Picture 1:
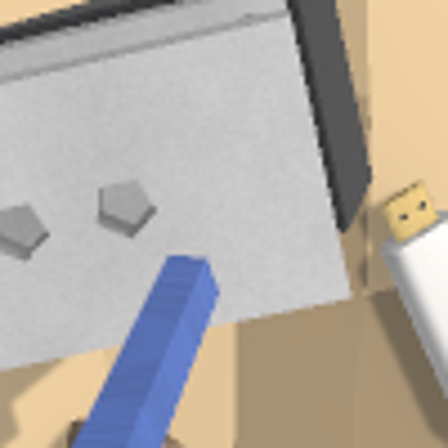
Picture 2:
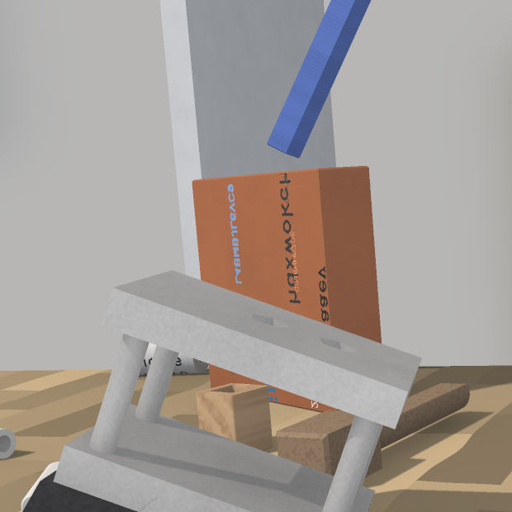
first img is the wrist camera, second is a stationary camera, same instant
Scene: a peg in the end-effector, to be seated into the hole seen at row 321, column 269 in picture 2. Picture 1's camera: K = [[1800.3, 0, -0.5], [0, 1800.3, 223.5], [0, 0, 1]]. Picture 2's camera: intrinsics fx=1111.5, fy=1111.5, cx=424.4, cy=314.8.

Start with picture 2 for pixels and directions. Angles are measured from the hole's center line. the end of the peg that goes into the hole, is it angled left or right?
left
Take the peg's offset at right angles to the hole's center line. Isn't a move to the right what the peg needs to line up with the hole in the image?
Yes
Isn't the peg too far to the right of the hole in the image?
No
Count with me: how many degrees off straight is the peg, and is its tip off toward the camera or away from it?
2 degrees, away from the camera.
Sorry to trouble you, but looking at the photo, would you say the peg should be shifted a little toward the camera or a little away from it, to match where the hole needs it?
toward
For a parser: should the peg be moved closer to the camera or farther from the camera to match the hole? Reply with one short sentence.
It should be moved closer to the camera.
